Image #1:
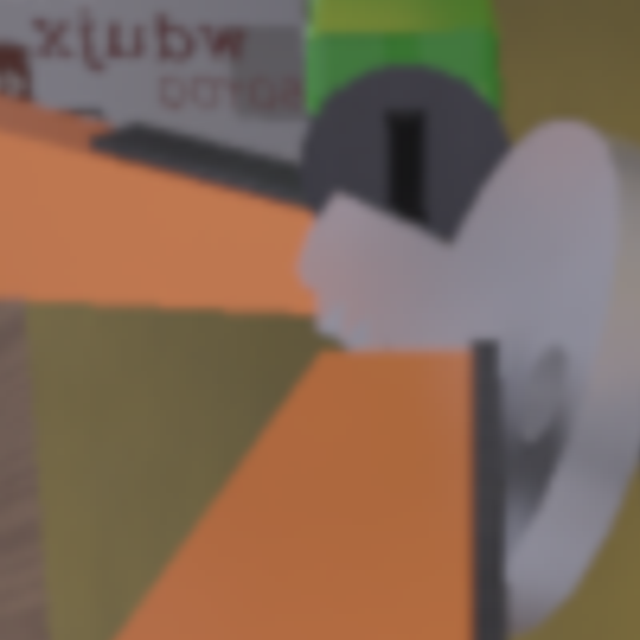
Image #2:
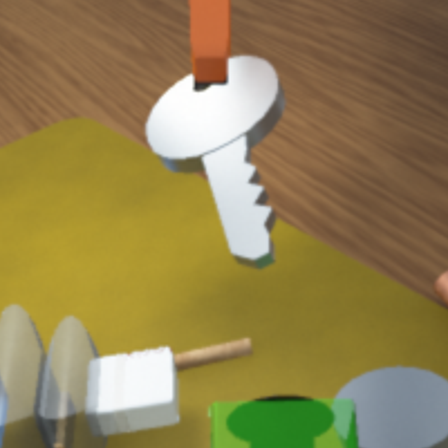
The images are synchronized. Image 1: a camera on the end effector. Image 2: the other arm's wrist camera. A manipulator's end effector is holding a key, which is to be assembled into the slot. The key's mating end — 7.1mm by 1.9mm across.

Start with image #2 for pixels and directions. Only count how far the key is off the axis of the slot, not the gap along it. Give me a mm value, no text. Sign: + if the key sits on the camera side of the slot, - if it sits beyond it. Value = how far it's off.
5.0
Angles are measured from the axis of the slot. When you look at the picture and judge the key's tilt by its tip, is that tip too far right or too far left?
The tip is too far right.
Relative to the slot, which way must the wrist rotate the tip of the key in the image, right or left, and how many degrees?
Left, 10 degrees
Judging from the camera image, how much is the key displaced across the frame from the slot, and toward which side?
0.8 mm toward the left
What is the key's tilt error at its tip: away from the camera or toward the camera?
The tip is off by 15° toward the camera.
